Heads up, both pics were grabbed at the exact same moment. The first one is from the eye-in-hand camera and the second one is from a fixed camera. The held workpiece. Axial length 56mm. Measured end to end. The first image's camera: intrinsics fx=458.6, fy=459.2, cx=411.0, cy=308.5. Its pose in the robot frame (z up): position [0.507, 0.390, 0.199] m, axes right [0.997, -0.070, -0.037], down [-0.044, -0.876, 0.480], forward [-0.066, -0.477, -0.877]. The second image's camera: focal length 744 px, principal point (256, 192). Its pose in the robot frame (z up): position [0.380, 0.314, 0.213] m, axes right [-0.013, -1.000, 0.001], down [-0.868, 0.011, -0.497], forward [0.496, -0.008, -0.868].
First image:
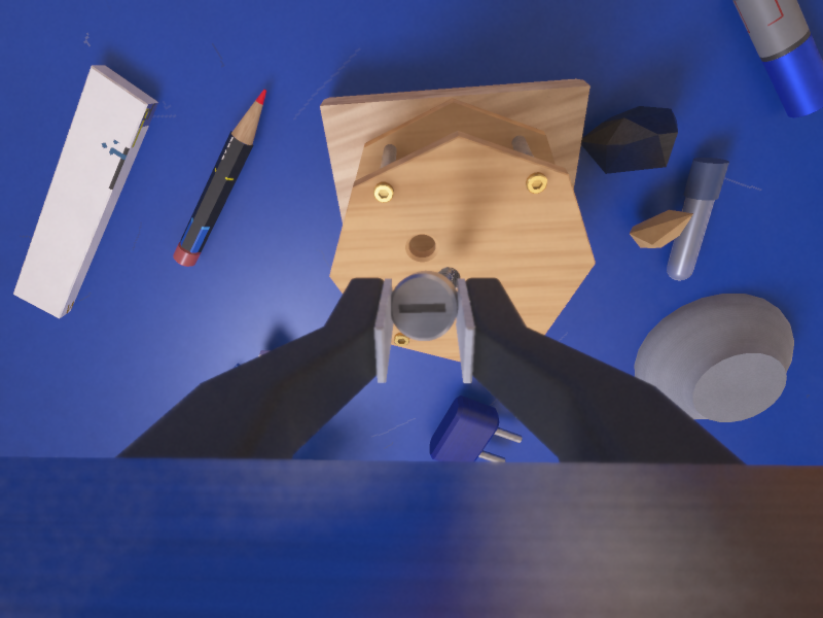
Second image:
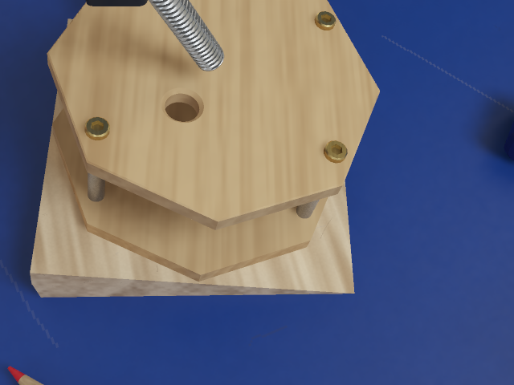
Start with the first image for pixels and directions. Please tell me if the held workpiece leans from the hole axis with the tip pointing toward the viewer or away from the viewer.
away
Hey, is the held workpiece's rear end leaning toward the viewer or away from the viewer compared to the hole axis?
toward
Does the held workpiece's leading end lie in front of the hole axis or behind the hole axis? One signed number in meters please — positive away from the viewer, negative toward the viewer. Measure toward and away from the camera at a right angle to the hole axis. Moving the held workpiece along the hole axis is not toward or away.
0.006
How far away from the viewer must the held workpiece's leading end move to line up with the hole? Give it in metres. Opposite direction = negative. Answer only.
-0.006
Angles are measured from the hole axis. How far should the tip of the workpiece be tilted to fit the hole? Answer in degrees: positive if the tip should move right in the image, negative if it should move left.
-8°
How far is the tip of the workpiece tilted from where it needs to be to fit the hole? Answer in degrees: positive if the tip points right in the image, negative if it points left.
+8°
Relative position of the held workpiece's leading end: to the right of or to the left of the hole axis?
right
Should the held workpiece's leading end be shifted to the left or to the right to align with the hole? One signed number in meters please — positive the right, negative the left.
-0.009
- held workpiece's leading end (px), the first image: (449, 278)
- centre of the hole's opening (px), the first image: (422, 247)
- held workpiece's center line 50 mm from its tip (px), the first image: (426, 303)
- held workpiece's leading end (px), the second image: (211, 59)
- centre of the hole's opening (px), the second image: (182, 105)
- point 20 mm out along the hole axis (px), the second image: (191, 57)
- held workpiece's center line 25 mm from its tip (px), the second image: (172, 5)
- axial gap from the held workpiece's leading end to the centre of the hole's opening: 0.010 m
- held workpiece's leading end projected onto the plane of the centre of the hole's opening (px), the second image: (206, 82)
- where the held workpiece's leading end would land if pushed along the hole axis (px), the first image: (448, 261)
